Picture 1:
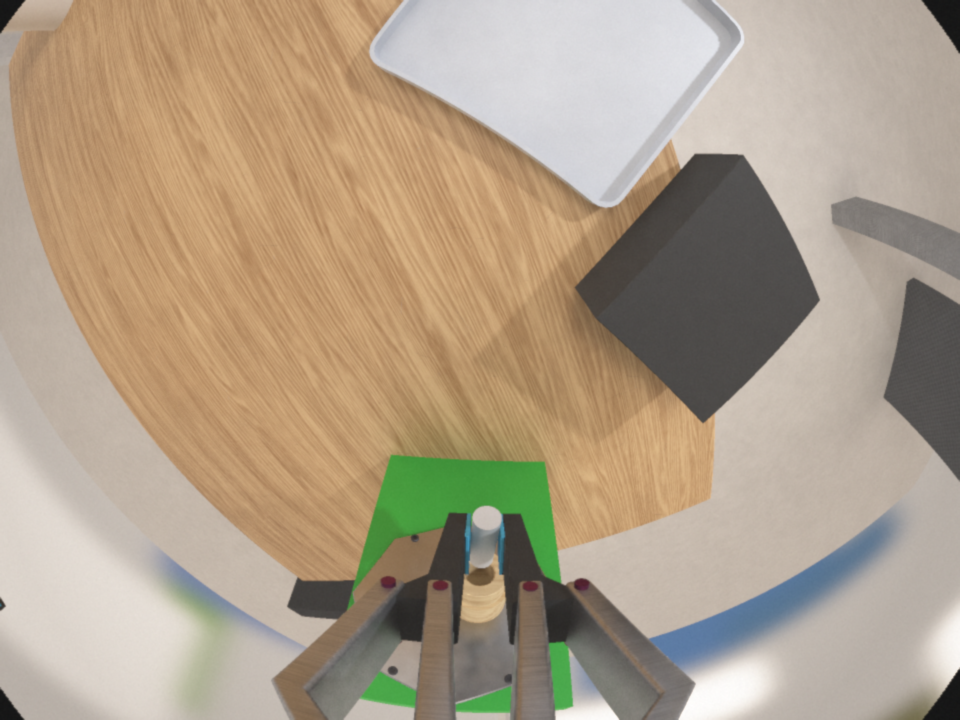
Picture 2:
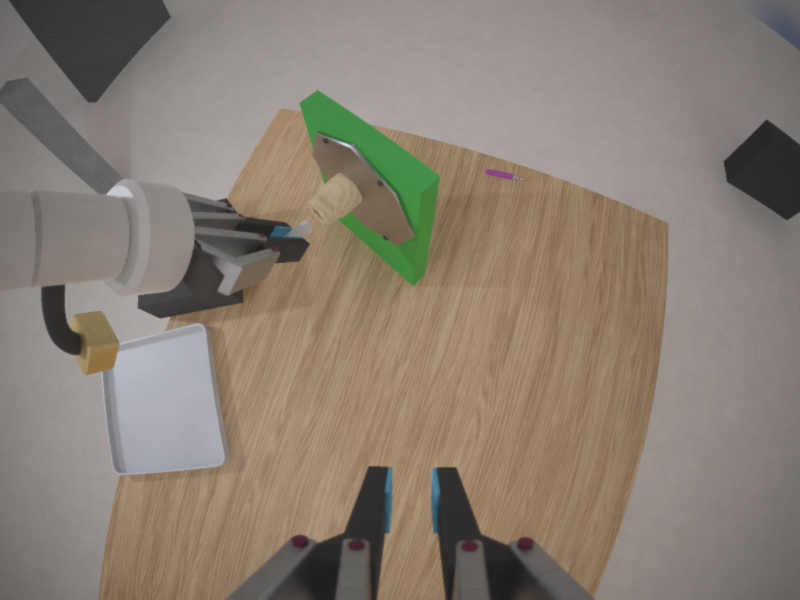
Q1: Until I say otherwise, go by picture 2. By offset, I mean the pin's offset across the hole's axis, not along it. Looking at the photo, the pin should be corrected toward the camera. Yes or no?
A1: Yes

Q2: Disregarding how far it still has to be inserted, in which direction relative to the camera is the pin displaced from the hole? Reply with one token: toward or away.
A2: away

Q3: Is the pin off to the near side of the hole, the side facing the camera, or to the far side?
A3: far

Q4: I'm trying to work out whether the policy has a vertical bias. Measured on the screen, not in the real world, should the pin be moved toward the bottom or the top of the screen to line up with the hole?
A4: Top

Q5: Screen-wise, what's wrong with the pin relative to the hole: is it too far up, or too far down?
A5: It's too far down on the screen.
